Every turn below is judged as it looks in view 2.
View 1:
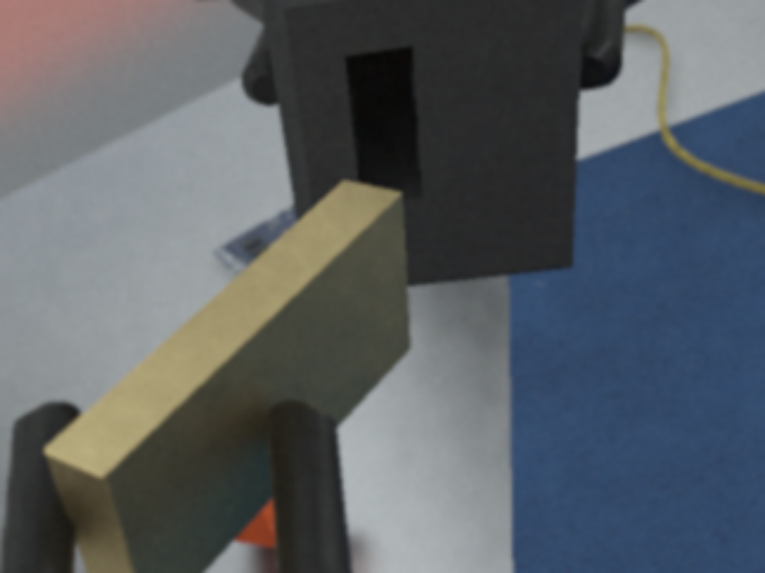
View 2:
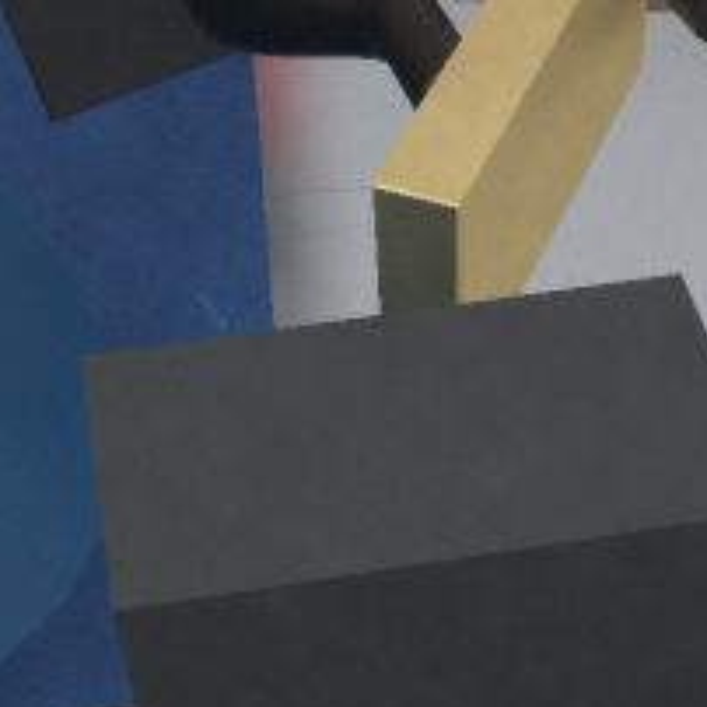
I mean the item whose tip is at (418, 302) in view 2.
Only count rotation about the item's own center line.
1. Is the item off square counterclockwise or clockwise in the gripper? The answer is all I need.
clockwise
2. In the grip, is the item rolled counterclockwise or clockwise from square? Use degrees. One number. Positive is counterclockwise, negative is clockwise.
-13
